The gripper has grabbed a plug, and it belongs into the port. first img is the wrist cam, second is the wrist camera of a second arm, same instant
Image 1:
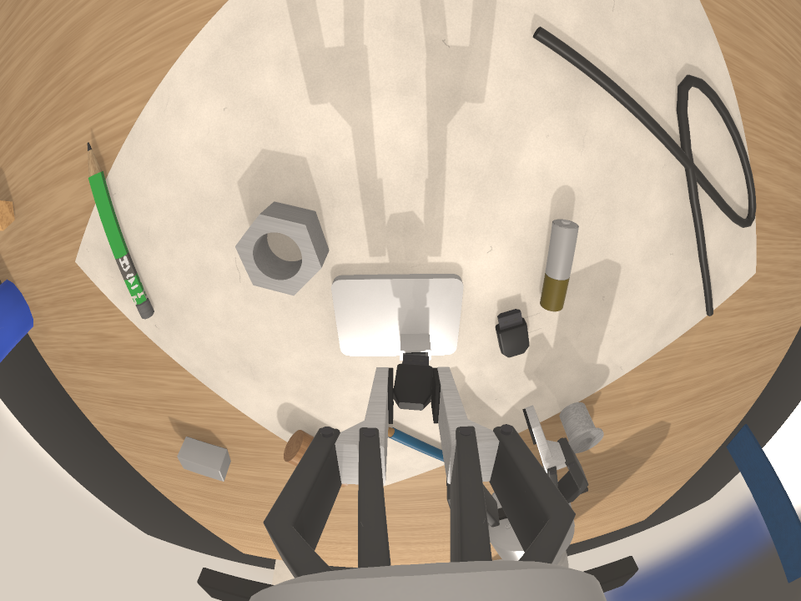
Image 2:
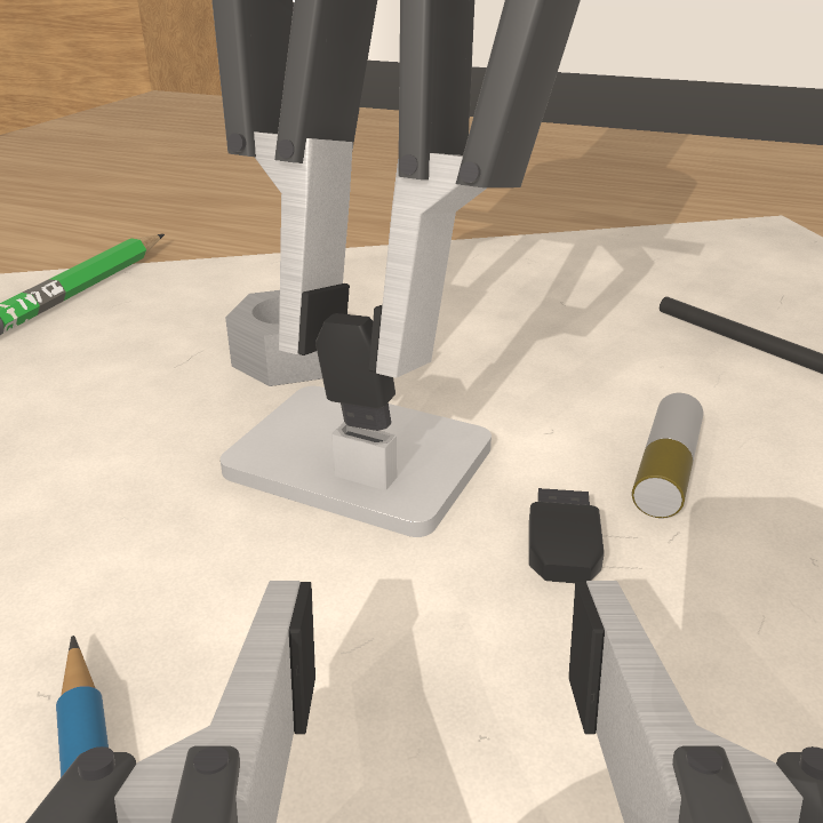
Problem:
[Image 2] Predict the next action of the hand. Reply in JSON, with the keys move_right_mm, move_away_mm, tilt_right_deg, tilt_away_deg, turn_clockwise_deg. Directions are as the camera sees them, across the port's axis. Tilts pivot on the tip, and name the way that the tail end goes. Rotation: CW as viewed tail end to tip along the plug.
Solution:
{"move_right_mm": -0.7, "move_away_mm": -0.7, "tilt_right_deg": 7, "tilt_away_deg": 0, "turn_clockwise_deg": -1}
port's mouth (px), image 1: [415, 355]
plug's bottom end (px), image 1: [416, 357]
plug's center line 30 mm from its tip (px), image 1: [411, 401]
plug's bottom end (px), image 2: [366, 424]
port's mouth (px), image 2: [364, 434]
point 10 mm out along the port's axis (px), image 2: [363, 404]
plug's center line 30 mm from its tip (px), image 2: [349, 329]
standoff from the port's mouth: 2.8 mm
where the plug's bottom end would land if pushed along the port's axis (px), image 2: [366, 433]
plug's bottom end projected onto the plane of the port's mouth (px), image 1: [416, 354]
